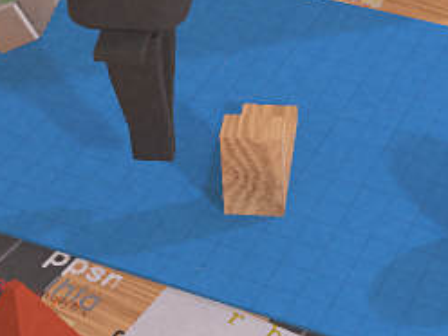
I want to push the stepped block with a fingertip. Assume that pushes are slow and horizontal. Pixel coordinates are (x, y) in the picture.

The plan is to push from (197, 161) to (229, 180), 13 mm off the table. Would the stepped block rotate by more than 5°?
Yes.
